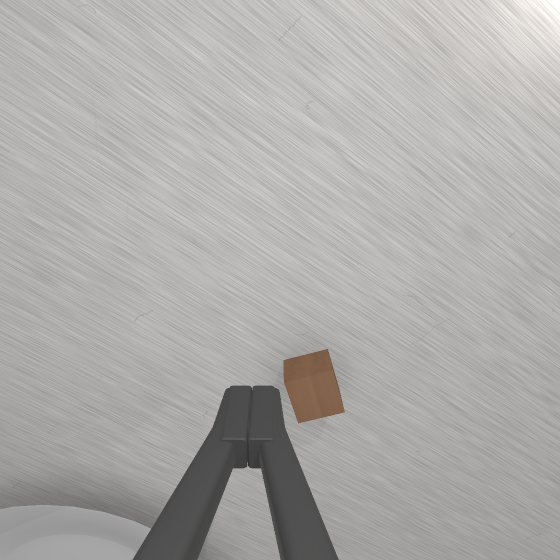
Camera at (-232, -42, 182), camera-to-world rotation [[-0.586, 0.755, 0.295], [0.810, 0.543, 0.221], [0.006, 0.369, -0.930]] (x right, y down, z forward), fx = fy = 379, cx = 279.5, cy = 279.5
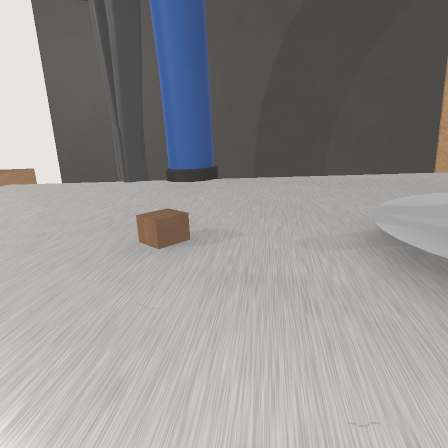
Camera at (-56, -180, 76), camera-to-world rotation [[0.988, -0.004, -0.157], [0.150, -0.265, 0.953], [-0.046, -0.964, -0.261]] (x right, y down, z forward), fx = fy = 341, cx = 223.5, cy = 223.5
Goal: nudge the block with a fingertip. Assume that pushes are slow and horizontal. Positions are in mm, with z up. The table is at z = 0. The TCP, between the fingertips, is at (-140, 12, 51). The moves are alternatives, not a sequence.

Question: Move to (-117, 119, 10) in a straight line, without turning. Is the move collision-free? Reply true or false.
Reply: true

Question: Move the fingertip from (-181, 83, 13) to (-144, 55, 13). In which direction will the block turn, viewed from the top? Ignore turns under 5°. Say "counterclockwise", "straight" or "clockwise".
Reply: straight

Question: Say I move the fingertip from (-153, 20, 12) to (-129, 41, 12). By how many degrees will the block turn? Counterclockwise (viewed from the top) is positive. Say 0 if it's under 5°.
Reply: 31

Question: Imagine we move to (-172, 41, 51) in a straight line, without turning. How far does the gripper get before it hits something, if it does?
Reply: All the way

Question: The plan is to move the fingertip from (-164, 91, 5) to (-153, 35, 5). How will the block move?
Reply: It slides, and turns counterclockwise by about 45° (seen from above).

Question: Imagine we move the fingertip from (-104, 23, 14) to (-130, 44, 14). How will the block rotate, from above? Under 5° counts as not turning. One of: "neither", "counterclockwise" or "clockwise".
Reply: neither

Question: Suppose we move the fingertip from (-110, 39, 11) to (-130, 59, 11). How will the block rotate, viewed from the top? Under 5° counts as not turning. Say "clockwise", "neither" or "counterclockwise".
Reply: counterclockwise

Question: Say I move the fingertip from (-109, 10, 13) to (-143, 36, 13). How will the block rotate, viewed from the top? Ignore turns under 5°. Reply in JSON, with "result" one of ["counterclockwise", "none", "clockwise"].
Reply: {"result": "clockwise"}

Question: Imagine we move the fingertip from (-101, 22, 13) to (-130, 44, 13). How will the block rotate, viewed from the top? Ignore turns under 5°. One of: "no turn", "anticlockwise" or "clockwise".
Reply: no turn
